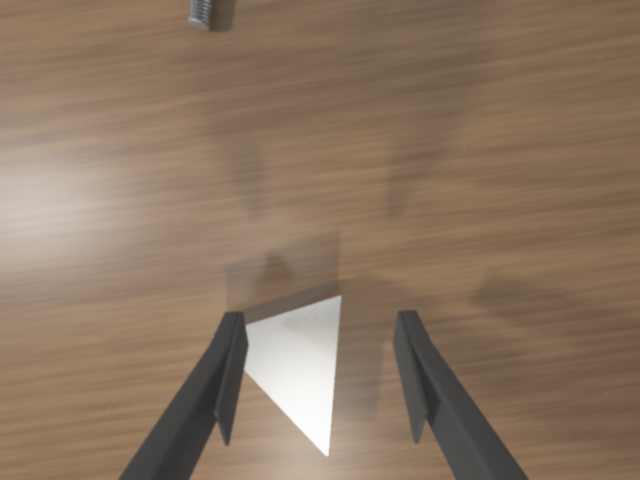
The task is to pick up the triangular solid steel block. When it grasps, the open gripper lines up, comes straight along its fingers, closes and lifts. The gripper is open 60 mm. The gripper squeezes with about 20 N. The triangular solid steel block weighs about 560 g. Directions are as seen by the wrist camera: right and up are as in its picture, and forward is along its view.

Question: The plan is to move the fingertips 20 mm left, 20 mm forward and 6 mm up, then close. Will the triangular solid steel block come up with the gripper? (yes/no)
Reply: no

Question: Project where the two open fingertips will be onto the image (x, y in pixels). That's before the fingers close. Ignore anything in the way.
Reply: (211, 304) and (341, 303)

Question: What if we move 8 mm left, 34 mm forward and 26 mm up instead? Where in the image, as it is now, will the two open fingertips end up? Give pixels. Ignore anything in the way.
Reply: (244, 259) and (364, 258)

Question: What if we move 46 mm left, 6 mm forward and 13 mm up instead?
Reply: (138, 294) and (281, 293)

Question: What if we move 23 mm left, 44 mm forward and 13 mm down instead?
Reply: (219, 332) and (333, 331)

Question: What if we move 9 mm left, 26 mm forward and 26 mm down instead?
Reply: (238, 369) and (364, 368)
